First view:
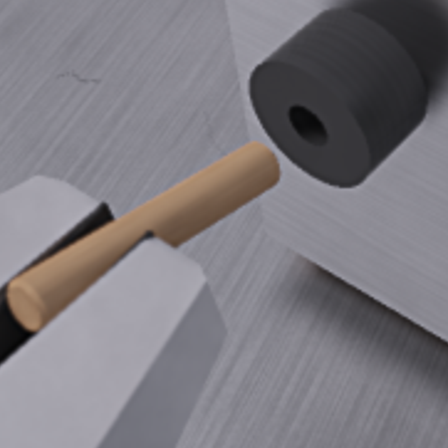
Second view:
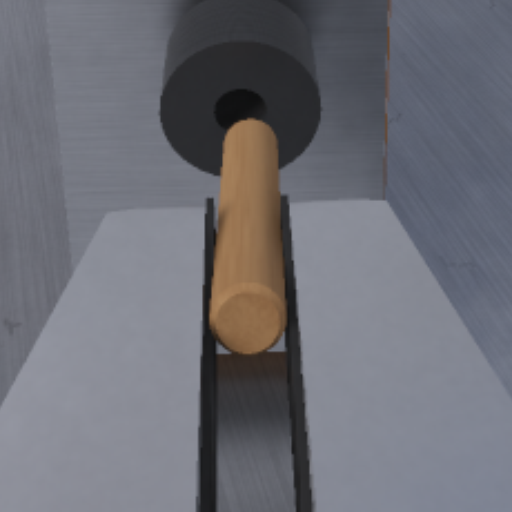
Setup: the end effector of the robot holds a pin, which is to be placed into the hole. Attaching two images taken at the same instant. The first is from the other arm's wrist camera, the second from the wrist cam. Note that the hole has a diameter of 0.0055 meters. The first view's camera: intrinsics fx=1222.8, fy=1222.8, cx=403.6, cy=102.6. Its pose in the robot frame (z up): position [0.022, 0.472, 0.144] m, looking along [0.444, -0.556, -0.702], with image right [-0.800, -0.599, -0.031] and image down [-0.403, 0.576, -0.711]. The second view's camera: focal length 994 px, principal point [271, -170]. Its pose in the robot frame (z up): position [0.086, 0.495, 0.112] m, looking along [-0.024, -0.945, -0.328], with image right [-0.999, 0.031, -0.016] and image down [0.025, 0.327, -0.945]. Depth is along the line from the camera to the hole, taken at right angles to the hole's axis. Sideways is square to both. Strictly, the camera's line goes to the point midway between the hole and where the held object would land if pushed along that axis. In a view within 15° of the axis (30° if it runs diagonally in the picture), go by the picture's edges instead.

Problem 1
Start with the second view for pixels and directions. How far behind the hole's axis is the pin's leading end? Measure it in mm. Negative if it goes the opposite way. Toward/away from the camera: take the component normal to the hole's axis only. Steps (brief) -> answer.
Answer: The second view: leading end at [250, 143], hole at [240, 111]
The first view: leading end at [264, 162], hole at [308, 126]
Let g be the gap along the axis, d the offset away from the second view's camera, and s the offset to the right in the second view
s ≈ 0.9 mm
In the second view it looks 3.0 mm out along the axis: 0.57 g + 0.82 d - 0.01 s = 3.0
In the first view it looks 5.8 mm out along the axis: 0.87 g + 0.41 d - 0.28 s = 5.8
Solving: g = 7.8 mm, d = -1.7 mm
=> -1.7
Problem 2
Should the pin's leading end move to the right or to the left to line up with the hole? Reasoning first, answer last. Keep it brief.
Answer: Leading end at [250, 143], hole at [240, 111]
Gap along the axis ≈ 7.8 mm
Pushed straight in, it lands at [249, 96]
Its miss has a component of 9.2 px to the right
Scale that way ≈ 9.66 px/mm
Offset = 9.2 / 9.66 = 1.0 mm
=> left
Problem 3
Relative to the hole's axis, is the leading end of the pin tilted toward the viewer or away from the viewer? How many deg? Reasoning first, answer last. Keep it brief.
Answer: If it were straight, the pin would be seen about 37° from end-on
It's seen about 22° from end-on
Its back end leans 37 - 22 = 15° toward the viewer, so its leading end points away from the viewer
=> away, 15°
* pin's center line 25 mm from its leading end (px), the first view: [70, 280]
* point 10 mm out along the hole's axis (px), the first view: [245, 183]
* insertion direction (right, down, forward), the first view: [0.60, -0.58, 0.56]
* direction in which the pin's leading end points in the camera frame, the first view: [0.60, -0.38, 0.71]
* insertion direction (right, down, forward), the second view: [-0.04, -0.33, 0.94]
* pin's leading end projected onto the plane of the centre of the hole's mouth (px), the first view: [313, 117]
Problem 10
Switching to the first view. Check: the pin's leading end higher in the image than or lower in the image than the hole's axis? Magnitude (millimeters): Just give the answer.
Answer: higher, 0.3 mm
